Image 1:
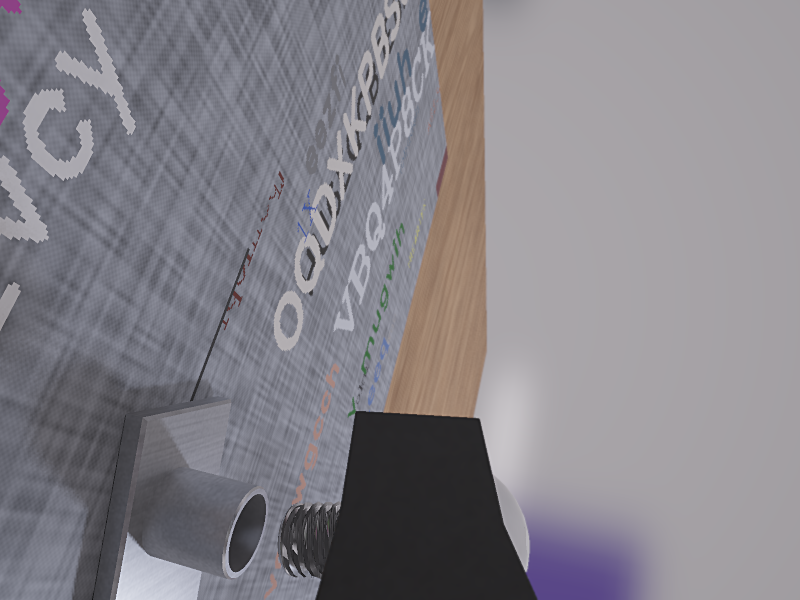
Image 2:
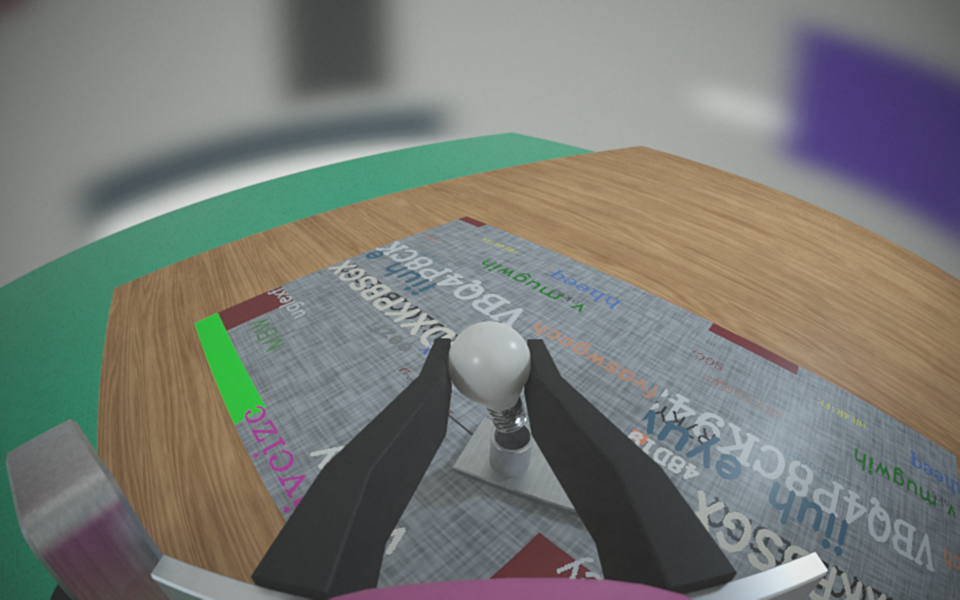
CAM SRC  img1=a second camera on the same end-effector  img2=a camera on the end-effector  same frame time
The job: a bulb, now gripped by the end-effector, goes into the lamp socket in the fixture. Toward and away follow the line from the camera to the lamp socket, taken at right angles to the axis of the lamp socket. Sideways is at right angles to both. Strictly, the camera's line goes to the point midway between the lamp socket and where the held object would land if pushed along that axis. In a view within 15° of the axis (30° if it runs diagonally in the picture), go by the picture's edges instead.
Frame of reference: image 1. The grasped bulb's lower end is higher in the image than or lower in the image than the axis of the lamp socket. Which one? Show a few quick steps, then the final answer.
Leading end at (294, 539), lamp socket at (248, 532)
Gap along the axis ≈ 10.2 mm
Pushed straight in, it lands at (247, 526)
Its miss has a component of 5.6 px toward the top of the picture
Scale that way ≈ 5.44 px/mm
Offset = 5.6 / 5.44 = 1.0 mm
=> higher

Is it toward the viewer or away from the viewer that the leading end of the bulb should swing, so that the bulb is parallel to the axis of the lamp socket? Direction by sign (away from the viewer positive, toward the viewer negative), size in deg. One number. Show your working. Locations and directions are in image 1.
If it were straight, the bulb would be seen about 72° from end-on
It's seen about 61° from end-on
Its rear end leans 72 - 61 = 11° toward the viewer, so its leading end points away from the viewer
=> -11

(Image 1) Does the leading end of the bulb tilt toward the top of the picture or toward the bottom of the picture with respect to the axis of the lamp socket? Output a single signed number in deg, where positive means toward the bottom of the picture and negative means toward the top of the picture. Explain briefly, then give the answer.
Leading end at (294, 539)
30 mm back along its center line: (441, 541)
If it were straight, that would be at (443, 579)
The difference has a component of 36.1 px toward the top of the picture
At about 5.91 px/mm, that's 36.1 / 5.91 = 6.1 mm
Its rear end leans asin(6.1 / 30) = 12° that way, so its leading end points toward the bottom of the picture
=> 12
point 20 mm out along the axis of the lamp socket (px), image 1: (341, 557)
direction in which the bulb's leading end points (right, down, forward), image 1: [-0.94, 0.11, 0.31]
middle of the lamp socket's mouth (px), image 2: (512, 435)
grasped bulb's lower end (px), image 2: (509, 419)
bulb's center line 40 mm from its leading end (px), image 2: (482, 343)
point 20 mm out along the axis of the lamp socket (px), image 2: (515, 403)
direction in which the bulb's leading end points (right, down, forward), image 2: [0.28, 0.82, 0.51]
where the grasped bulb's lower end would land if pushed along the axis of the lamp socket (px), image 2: (508, 435)
